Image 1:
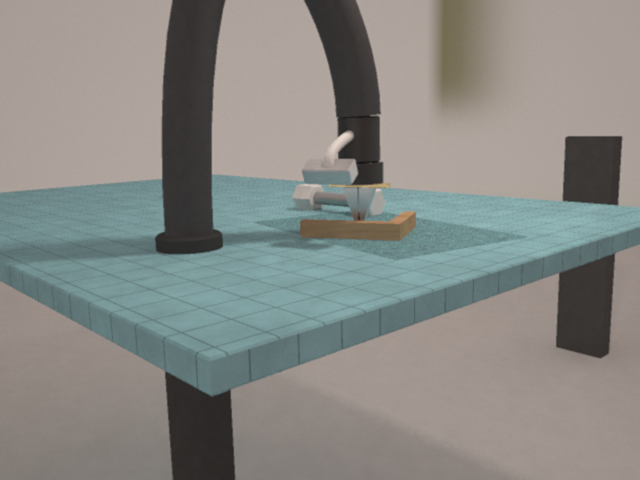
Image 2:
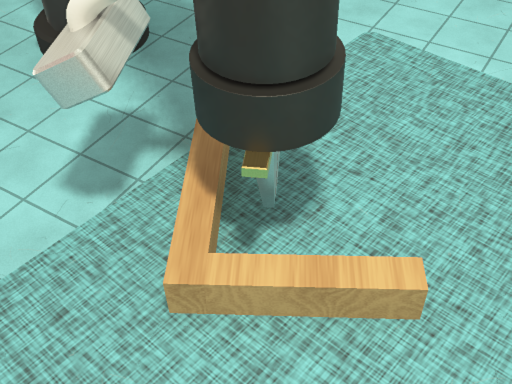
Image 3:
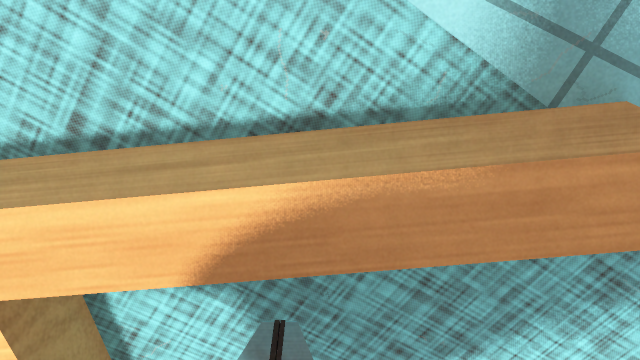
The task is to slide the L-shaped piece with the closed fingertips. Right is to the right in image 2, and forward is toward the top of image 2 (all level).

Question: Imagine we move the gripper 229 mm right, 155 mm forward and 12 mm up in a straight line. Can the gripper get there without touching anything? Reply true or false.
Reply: false
